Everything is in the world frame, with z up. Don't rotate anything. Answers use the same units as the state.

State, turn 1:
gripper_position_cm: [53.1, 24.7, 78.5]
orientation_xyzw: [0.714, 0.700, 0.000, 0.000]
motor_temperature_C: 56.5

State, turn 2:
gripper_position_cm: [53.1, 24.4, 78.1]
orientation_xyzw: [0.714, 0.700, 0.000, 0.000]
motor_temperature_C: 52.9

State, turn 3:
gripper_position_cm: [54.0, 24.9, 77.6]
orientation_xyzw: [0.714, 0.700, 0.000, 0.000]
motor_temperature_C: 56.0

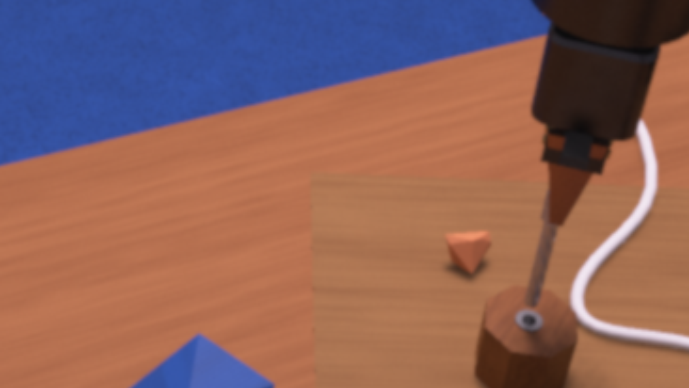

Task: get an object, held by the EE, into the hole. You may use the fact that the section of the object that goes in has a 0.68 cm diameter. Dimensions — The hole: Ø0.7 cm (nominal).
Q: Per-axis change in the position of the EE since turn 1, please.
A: [0.9, 0.2, -0.9]
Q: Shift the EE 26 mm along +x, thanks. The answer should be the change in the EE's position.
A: [2.6, 0.0, 0.0]
